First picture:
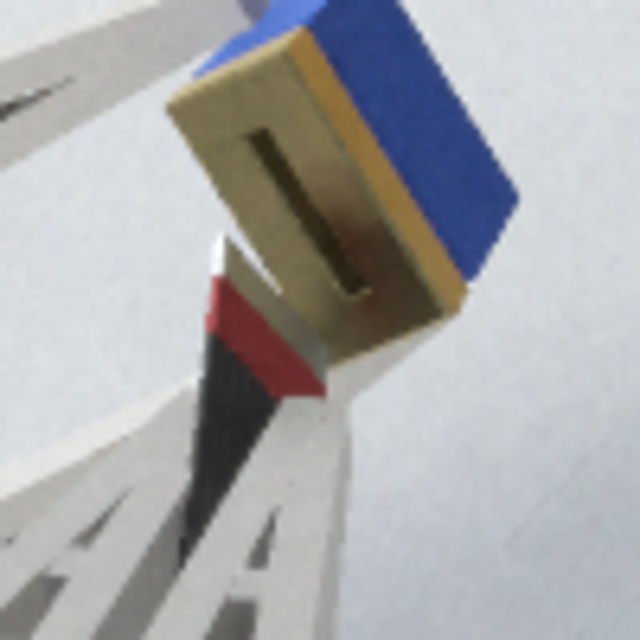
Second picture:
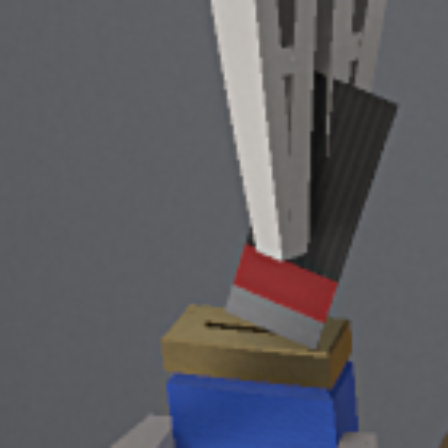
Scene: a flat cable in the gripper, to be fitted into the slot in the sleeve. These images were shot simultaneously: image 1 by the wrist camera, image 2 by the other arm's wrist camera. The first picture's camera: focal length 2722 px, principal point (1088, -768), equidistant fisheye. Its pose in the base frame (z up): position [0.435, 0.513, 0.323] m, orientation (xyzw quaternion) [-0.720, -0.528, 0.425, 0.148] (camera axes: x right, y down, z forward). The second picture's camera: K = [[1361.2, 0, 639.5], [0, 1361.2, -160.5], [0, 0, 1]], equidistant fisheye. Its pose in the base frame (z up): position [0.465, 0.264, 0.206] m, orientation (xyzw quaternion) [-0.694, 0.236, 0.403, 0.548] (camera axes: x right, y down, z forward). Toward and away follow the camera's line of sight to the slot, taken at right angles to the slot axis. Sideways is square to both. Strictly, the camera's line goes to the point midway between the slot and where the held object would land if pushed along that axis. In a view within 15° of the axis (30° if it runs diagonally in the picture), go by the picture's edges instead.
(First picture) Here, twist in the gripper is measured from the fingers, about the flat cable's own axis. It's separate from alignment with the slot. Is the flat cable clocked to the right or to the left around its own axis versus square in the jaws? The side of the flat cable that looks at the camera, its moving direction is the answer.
Left

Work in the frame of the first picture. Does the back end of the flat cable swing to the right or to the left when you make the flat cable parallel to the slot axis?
Left

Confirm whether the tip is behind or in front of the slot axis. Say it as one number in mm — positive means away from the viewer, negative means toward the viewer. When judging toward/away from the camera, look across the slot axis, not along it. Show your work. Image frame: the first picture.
The first picture: tip at (273, 293), slot at (305, 215)
The second picture: tip at (270, 329), slot at (255, 328)
Let g be the gap along the axis, d the offset away from the first picture's camera, and s the offset to the right in the first picture
s ≈ 1.4 mm
In the first picture it looks 5.9 mm out along the axis: 0.5 g + 0.87 d - 0.01 s = 5.9
In the second picture it looks -0.3 mm out along the axis: 0.9 g - 0.43 d + 0.04 s = -0.3
Solving: g = 2.2 mm, d = 5.5 mm
Final answer: +5.5

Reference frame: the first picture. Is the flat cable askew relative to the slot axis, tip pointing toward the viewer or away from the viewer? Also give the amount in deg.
Toward, 6 degrees

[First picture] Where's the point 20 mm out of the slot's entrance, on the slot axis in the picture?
(215, 336)

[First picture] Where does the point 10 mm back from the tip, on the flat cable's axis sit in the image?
(264, 389)

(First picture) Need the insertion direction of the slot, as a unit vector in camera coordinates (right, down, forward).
[0.02, -0.05, 1.00]

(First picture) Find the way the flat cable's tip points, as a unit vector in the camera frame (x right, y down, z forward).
[-0.17, -0.33, 0.93]

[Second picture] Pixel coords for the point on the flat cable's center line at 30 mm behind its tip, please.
(338, 119)

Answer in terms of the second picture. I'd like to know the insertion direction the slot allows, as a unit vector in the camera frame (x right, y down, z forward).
[-0.01, 1.00, 0.10]

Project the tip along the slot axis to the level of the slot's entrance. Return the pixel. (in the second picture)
(272, 345)

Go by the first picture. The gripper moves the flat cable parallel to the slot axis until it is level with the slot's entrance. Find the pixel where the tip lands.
(283, 280)
